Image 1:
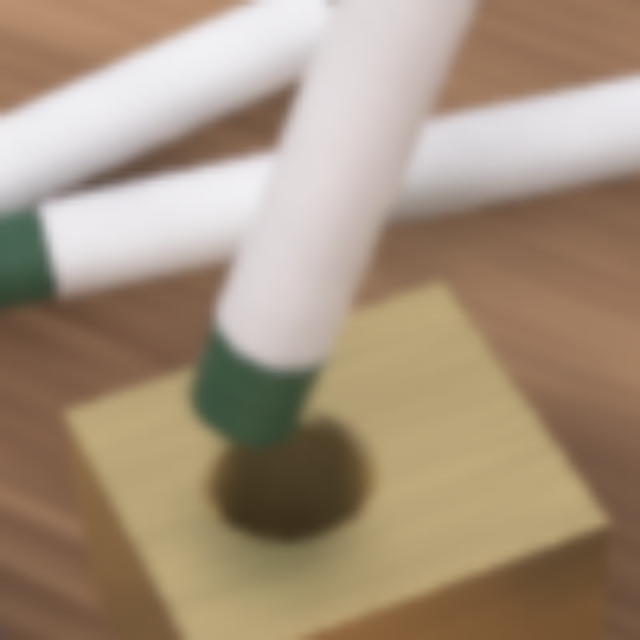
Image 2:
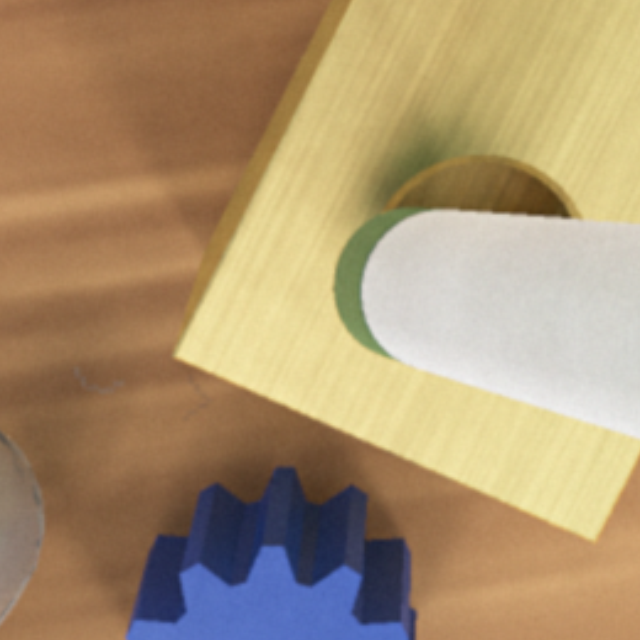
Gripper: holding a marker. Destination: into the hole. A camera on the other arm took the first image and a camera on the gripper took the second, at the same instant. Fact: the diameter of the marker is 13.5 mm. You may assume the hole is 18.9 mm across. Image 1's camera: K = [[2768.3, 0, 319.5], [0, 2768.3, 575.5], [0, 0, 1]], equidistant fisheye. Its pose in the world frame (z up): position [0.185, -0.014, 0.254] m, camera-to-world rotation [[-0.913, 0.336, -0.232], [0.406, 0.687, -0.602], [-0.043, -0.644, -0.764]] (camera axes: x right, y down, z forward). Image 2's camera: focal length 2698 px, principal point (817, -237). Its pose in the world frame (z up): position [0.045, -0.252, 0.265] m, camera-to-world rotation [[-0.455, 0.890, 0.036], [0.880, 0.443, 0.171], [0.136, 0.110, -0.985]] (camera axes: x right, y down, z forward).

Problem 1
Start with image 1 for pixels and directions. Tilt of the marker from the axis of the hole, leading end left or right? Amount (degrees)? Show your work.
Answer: Leading end at (242, 410)
50 mm back along its center line: (374, 78)
If it were straight, that would be at (211, 74)
The difference has a component of 162.1 px right
At about 9.73 px/mm, that's 162.1 / 9.73 = 16.7 mm
Its back end leans asin(16.7 / 50) = 20° that way, so its leading end points left
So: 20° left

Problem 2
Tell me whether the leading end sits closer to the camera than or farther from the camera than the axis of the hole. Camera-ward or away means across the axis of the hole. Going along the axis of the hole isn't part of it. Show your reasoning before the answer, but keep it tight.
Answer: Image 1: leading end at (242, 410), hole at (289, 475)
Image 2: leading end at (404, 283), hole at (480, 262)
Let g be the gap along the axis, d the offset away from image 1's camera, and s the offset to the right in image 1
s ≈ -4.8 mm
In image 1 it looks 7.9 mm out along the axis: 0.67 g + 0.74 d + 0.01 s = 7.9
In image 2 it looks 1.3 mm out along the axis: 0.29 g - 0.72 d - 0.63 s = 1.3
Solving: g = 6.4 mm, d = 5.0 mm
So: Farther

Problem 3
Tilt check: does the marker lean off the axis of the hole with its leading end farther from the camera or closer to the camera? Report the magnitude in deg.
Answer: 1° closer
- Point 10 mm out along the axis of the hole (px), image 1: (284, 416)
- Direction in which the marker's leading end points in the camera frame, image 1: [-0.29, 0.65, 0.71]
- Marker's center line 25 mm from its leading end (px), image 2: (471, 295)
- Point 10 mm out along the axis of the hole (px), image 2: (481, 295)
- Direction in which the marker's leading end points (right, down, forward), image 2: [-0.36, 0.14, 0.92]
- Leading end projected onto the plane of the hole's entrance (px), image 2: (405, 262)
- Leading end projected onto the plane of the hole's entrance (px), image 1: (245, 448)
